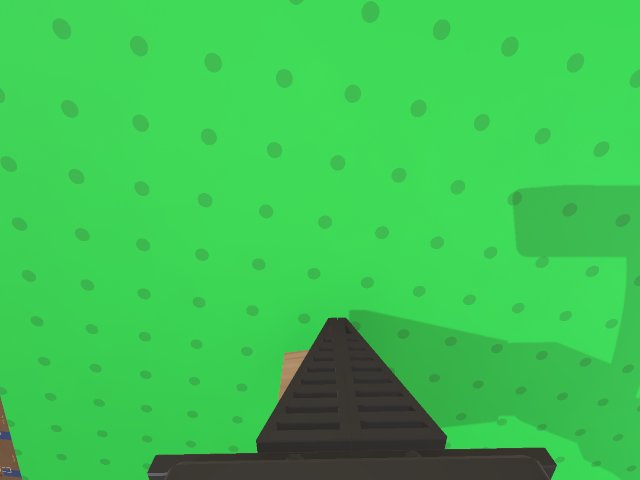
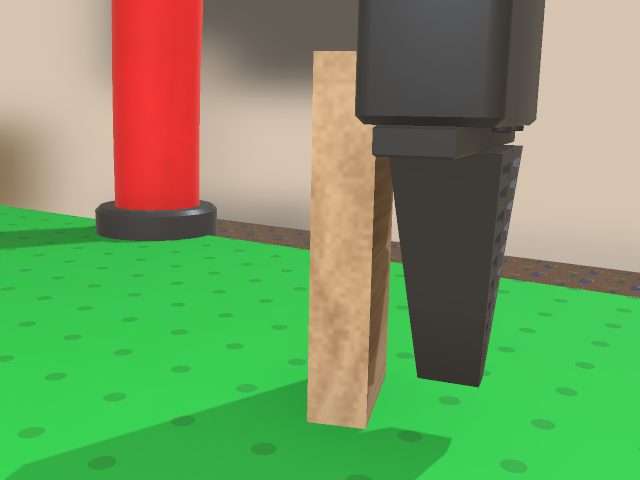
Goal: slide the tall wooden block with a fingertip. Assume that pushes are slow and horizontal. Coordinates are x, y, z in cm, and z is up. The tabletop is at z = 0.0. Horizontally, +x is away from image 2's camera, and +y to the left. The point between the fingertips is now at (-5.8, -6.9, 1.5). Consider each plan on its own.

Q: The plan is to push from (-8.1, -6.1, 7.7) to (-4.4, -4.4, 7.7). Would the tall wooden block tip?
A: Yes.

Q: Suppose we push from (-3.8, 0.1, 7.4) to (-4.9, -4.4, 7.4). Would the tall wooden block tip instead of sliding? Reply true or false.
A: true
